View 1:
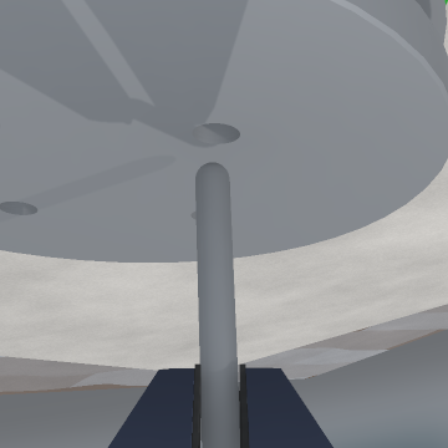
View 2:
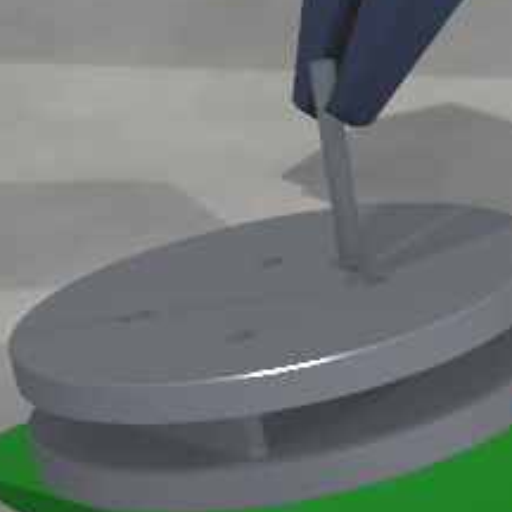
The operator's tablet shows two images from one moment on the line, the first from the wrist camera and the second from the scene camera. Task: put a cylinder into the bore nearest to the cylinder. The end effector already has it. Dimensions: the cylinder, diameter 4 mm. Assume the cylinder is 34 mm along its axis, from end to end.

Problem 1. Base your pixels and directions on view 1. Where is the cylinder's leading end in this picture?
(211, 164)

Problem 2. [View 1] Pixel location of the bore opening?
(216, 133)

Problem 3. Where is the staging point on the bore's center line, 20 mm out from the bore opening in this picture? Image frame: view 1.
(210, 304)

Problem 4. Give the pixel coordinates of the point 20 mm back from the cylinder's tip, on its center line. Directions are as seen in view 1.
(217, 334)

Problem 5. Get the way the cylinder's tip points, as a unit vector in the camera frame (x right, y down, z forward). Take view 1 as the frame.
[-0.04, -0.92, 0.39]

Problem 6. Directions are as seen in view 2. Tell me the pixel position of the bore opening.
(371, 280)

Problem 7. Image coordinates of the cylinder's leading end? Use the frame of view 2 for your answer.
(354, 270)

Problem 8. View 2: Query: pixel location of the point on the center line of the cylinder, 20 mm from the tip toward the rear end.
(335, 151)

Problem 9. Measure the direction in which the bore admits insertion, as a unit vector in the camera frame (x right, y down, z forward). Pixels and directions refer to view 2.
[0.18, 0.93, 0.30]

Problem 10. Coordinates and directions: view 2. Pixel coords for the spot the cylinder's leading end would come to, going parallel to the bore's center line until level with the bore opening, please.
(357, 285)

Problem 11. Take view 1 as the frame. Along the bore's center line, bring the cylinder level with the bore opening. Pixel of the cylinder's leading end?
(212, 144)

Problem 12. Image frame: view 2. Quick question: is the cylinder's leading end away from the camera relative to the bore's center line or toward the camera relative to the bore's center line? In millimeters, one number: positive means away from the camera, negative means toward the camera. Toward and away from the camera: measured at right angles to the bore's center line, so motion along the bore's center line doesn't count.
-1.4

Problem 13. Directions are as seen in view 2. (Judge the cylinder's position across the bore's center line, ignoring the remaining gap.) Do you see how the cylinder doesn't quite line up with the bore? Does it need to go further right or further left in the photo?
It needs to go further right.

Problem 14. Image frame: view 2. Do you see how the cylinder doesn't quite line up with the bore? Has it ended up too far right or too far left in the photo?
It's ended up too far left.

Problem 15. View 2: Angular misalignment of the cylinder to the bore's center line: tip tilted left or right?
left

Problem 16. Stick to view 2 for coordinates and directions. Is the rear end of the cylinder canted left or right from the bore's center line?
right

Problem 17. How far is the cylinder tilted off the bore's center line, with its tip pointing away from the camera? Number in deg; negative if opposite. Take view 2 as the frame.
+3

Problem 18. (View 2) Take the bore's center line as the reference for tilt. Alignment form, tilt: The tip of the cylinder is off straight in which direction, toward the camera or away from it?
The tip is off straight by 3° away from the camera.
